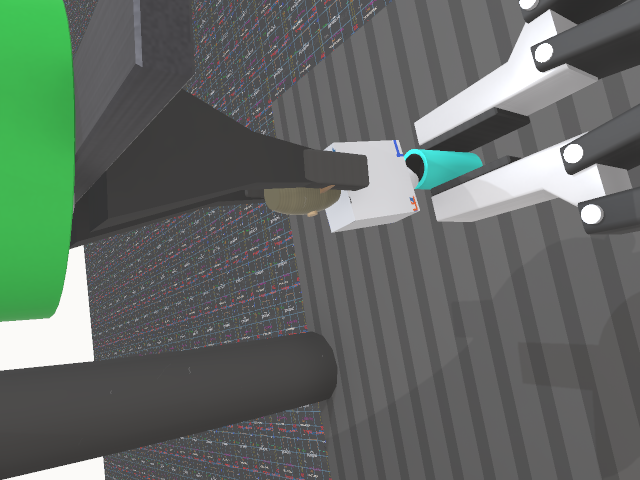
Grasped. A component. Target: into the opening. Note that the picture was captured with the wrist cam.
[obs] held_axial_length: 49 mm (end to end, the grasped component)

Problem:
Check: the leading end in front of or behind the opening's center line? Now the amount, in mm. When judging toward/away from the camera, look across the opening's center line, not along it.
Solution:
In front, 1.4 mm

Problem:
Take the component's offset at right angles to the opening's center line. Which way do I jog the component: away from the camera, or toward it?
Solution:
away

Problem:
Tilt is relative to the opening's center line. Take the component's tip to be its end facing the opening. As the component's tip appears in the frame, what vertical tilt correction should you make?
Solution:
Tip tilted down

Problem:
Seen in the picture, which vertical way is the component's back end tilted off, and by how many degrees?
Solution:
Down, 5°

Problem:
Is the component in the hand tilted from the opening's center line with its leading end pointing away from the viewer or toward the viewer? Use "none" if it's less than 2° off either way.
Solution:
Away

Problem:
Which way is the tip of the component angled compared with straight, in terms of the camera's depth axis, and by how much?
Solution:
Away from the camera, 3°
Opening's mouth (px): (413, 169)
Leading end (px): (413, 180)
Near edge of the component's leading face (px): (418, 180)
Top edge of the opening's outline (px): (414, 153)
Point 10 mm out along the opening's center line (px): (387, 168)
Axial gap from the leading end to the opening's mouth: 1.0 mm
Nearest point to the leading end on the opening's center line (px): (410, 169)
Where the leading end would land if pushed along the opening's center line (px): (416, 180)
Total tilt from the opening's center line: 6°
